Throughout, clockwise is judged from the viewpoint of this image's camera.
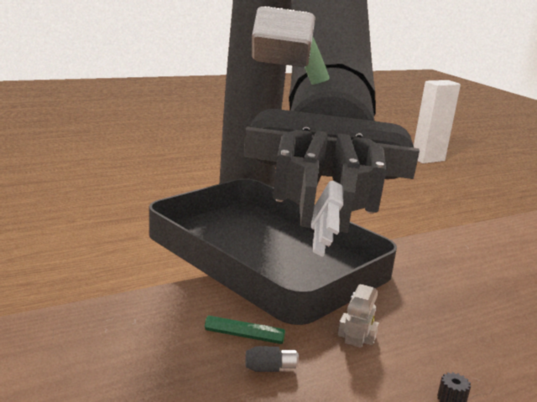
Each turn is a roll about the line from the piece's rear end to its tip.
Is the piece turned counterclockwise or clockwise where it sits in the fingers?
clockwise
